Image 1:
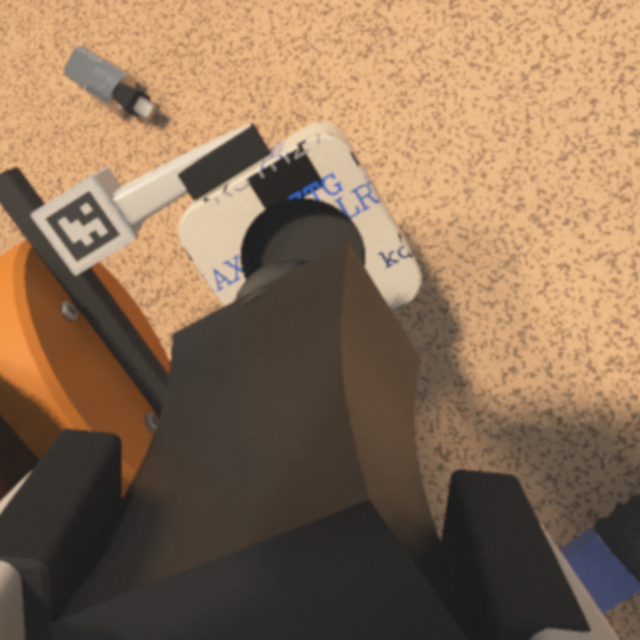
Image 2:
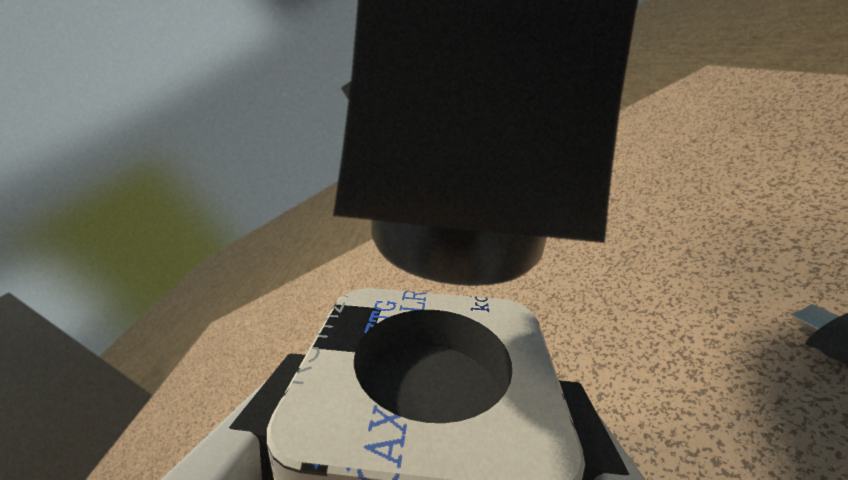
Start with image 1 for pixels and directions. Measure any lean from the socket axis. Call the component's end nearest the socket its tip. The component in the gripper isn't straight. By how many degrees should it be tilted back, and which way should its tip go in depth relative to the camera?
3°, tip away from the camera

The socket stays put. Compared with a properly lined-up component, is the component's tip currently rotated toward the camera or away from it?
The tip is rotated 3° toward the camera.

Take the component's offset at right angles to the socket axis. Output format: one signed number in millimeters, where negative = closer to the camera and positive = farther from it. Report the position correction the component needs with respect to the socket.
-3
